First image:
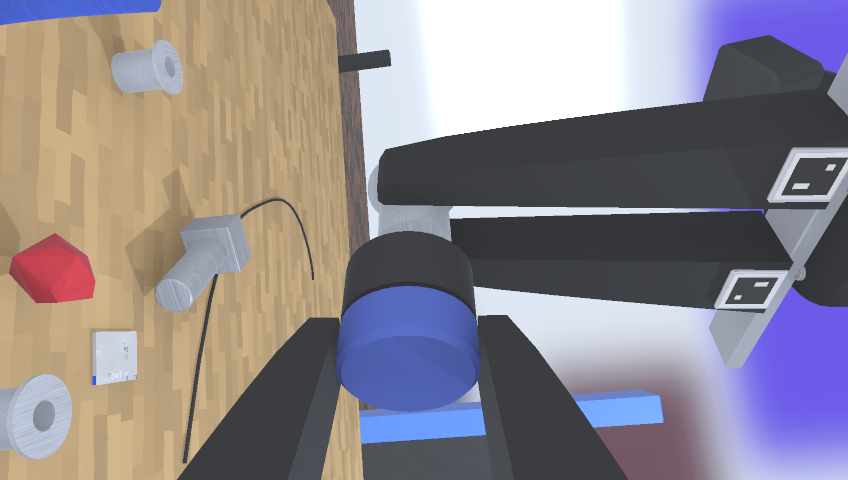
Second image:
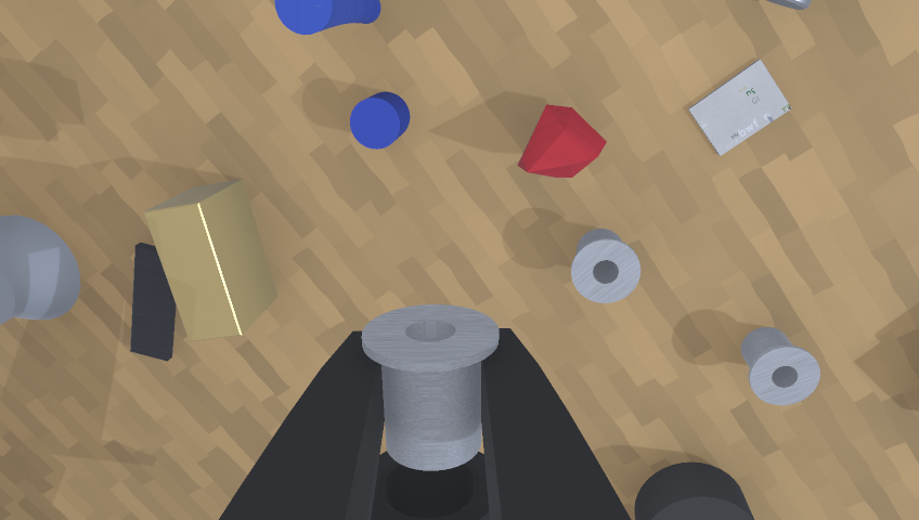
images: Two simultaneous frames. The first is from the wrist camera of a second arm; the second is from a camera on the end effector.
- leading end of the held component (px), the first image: (414, 247)
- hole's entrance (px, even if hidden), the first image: (409, 275)
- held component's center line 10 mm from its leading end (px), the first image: (414, 223)
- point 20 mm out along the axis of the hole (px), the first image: (409, 224)
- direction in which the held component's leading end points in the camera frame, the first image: [0.03, 0.69, -0.72]
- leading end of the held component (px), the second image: (433, 441)
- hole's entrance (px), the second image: (429, 482)
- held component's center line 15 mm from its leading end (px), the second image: (432, 379)
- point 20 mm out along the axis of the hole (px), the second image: (427, 405)
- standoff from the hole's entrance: 12.0 mm
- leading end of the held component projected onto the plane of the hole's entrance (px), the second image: (435, 486)
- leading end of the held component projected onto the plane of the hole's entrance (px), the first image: (414, 279)

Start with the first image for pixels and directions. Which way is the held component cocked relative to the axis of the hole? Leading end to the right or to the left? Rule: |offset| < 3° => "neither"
neither

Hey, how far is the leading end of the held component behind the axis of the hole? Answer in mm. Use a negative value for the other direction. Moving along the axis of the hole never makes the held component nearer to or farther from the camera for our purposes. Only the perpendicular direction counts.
1.2

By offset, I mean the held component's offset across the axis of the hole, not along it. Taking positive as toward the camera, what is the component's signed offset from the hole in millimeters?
-1.2 mm
